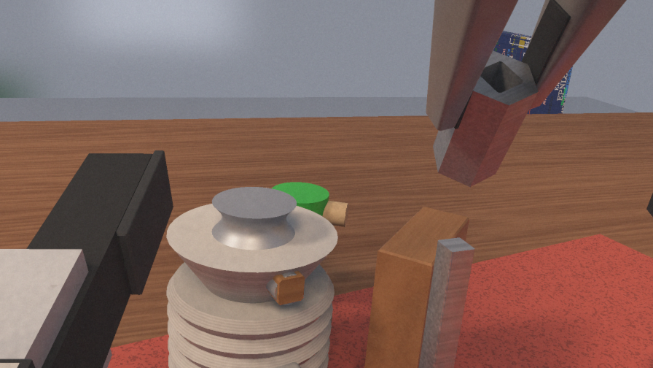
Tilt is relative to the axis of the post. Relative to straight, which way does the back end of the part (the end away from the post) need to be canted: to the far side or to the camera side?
Far side
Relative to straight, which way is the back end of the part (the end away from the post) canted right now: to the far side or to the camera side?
Camera side
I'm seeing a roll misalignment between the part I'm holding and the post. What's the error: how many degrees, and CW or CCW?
12.8° CCW
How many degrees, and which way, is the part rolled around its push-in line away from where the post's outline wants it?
12.8° counterclockwise.
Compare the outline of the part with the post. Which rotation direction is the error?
Counterclockwise
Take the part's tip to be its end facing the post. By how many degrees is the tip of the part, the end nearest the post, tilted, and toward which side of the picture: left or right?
9.8° to the left
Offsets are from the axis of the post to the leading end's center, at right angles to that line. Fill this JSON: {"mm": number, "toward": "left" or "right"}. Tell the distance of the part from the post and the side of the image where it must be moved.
{"mm": 1.3, "toward": "right"}
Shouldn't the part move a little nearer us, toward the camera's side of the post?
Yes
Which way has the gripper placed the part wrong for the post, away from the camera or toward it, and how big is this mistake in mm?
Away from the camera, 2.4 mm.
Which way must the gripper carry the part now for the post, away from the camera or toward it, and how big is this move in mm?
Toward the camera, 2.4 mm.
